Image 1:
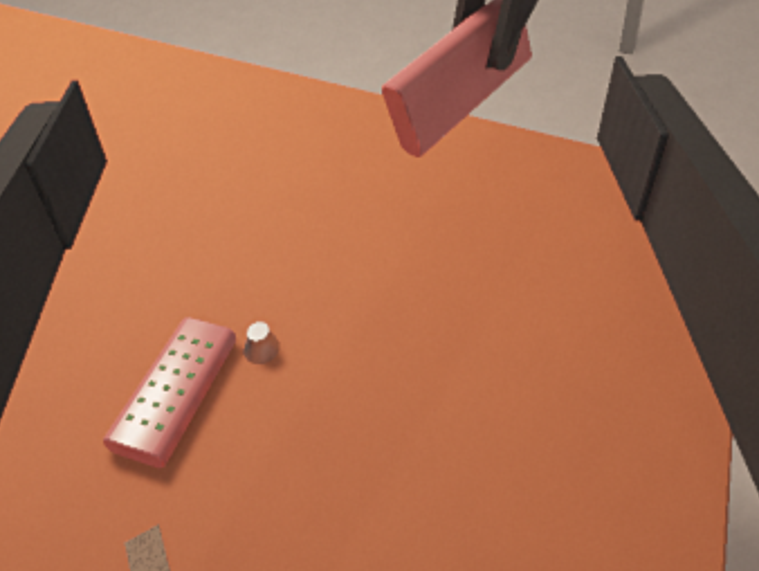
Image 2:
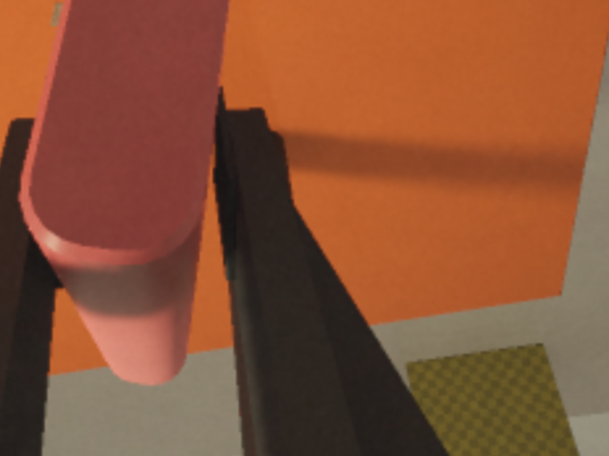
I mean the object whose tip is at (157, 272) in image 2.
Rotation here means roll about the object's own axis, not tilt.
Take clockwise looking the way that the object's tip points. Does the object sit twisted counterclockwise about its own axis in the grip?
no
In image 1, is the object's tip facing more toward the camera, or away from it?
toward
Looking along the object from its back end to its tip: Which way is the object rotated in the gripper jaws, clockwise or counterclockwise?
clockwise
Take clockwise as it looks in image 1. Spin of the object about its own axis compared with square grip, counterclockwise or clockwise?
counterclockwise
